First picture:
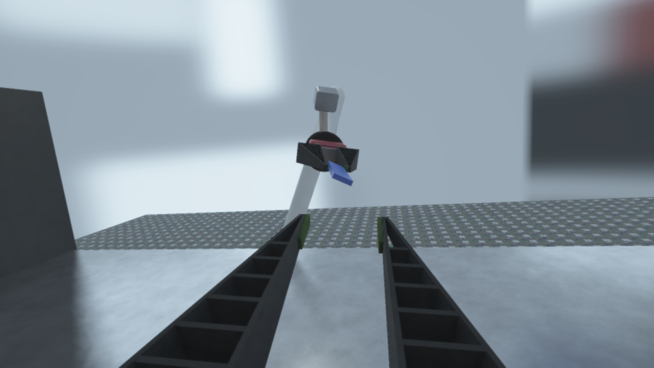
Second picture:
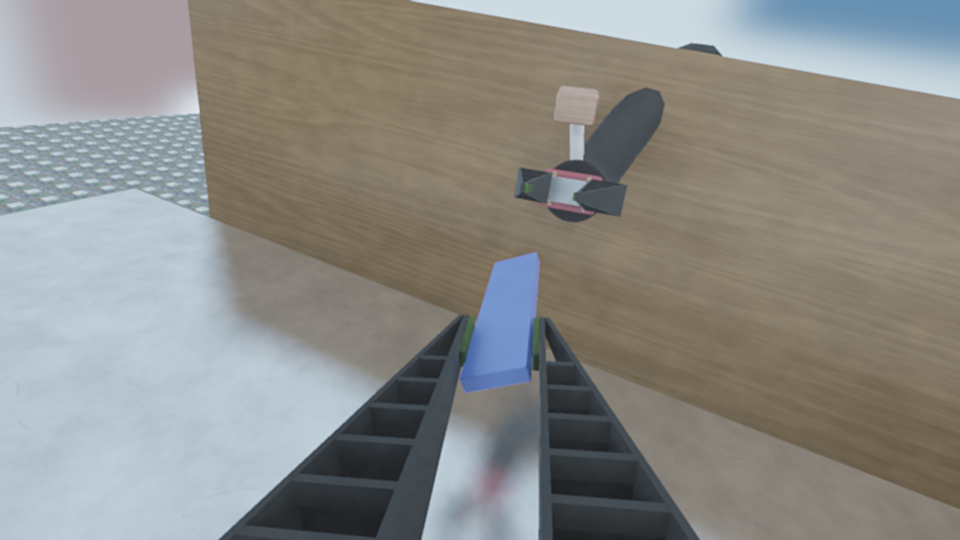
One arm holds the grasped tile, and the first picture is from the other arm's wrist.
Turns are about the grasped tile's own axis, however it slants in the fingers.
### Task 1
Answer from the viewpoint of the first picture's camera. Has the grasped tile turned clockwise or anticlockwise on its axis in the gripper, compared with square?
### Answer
clockwise
